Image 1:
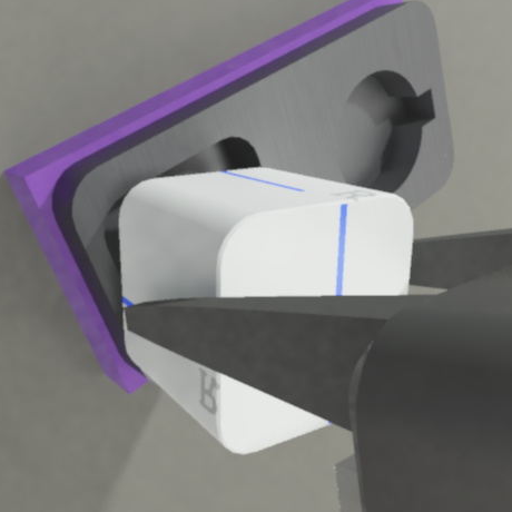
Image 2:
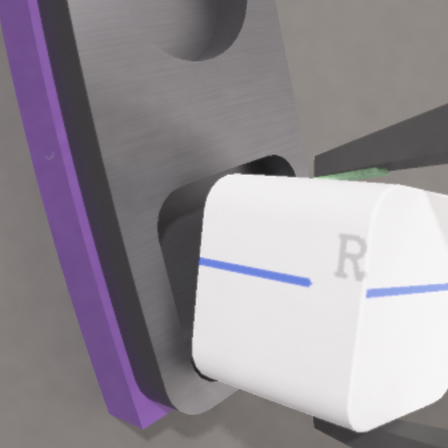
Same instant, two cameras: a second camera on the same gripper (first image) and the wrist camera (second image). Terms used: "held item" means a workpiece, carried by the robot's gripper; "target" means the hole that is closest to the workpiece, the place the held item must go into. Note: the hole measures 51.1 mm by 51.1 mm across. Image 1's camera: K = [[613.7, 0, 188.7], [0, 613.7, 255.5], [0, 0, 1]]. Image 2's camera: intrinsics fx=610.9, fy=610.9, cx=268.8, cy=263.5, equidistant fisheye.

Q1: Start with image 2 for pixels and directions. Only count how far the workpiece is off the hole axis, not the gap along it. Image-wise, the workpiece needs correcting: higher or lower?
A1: Higher
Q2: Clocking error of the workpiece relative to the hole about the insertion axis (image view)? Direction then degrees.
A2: CW 21 deg
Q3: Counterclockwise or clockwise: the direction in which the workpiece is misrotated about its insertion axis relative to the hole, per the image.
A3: clockwise
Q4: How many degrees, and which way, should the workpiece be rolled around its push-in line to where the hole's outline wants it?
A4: 21° counterclockwise.
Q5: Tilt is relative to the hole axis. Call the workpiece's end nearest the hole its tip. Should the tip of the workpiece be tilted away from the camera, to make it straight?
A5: Yes
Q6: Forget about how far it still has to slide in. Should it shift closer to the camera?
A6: Yes
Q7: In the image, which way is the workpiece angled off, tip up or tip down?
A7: Tip up
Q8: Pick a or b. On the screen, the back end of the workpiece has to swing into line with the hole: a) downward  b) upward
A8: b
